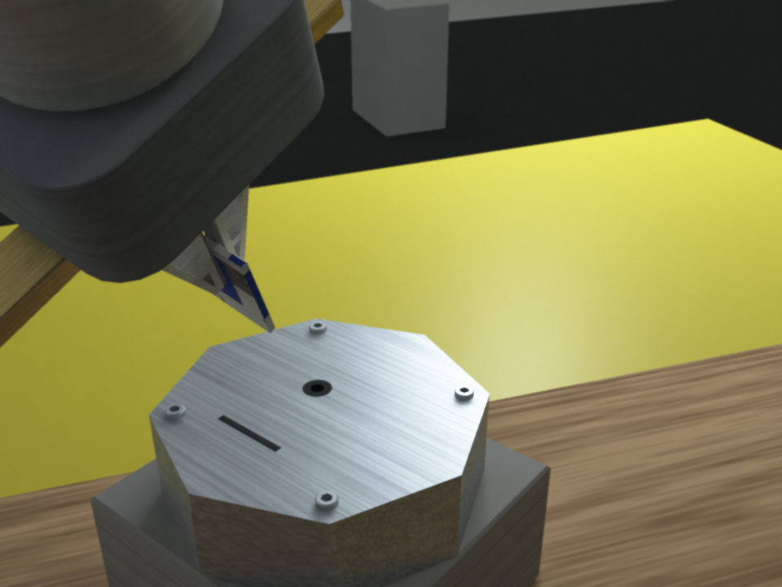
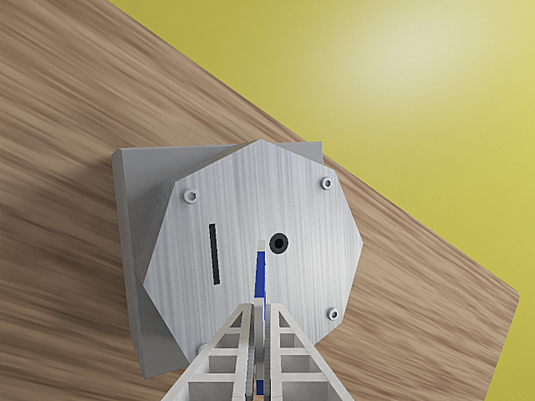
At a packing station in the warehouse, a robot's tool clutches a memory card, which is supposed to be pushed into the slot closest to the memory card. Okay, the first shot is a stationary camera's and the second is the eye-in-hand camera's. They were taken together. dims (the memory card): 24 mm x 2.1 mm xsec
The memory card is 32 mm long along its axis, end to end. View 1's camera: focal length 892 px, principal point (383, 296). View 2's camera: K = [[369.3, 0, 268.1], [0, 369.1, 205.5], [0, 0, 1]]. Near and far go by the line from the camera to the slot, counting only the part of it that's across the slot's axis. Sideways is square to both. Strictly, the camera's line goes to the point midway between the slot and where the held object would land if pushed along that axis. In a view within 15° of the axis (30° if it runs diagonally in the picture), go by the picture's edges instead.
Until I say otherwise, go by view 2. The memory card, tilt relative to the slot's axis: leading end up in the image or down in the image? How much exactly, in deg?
up, 27°

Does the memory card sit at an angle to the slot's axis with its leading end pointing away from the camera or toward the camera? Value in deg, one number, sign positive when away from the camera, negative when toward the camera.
14

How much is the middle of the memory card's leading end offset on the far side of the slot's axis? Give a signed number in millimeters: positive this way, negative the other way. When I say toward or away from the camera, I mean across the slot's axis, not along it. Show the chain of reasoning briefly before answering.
View 2: leading end at (262, 276), slot at (214, 254)
View 1: leading end at (239, 308), slot at (248, 432)
Let g be the gap along the axis, d the offset away from view 2's camera, and s the offset downward in view 2
s ≈ -1.3 mm
In view 2 it looks 15.6 mm out along the axis: 0.36 g + 0.93 d + 0.01 s = 15.6
In view 1 it looks 33.0 mm out along the axis: 0.8 g + 0.04 d - 0.6 s = 33.0
Solving: g = 40.2 mm, d = 1.2 mm
=> 1.2

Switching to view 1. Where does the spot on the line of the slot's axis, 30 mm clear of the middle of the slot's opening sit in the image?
(240, 344)

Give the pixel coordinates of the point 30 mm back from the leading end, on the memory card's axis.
(209, 246)

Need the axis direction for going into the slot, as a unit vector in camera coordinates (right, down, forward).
[0.00, 0.87, 0.48]

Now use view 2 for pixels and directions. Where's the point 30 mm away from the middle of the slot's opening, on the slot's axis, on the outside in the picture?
(244, 271)

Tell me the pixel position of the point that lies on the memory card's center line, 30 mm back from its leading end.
(259, 346)

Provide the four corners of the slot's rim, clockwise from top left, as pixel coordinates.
(208, 224), (215, 223), (220, 283), (213, 285)

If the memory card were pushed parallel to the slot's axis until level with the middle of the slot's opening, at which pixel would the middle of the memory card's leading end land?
(218, 252)

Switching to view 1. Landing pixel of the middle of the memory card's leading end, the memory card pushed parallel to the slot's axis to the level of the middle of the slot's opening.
(251, 429)

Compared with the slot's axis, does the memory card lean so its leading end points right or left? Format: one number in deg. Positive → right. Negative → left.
11
